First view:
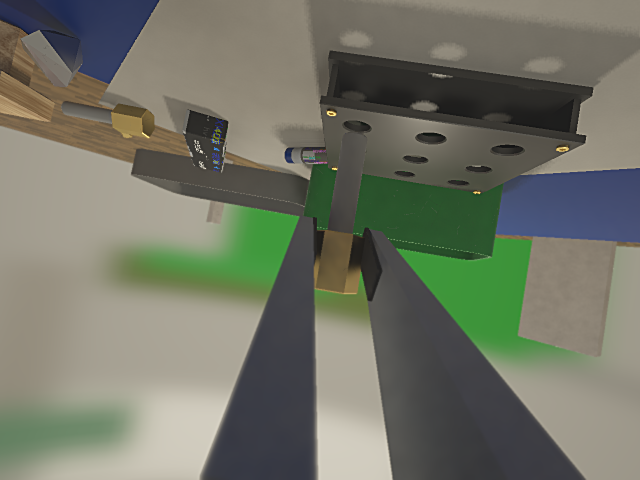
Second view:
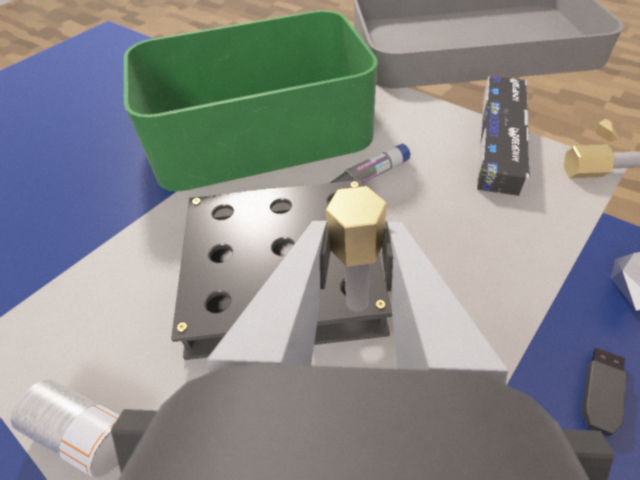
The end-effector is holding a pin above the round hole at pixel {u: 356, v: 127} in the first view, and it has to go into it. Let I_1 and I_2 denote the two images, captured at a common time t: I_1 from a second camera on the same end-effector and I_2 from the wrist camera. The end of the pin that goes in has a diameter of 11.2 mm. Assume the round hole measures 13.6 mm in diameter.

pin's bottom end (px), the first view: (355, 135)
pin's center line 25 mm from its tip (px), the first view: (346, 190)
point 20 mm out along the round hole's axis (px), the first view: (349, 165)
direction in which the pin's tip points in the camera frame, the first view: [0.16, -0.99, 0.05]
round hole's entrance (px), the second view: (353, 286)
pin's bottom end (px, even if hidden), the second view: (357, 303)
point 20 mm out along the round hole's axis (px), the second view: (353, 264)
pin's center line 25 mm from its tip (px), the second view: (357, 273)
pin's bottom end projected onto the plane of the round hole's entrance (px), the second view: (357, 314)
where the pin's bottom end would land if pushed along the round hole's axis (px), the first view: (359, 111)
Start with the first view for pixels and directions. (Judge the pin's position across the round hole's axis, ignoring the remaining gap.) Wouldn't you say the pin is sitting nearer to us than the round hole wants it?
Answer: Yes
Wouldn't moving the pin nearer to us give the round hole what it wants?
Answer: No
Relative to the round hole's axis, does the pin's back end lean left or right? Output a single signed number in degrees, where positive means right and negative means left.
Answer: 1.2
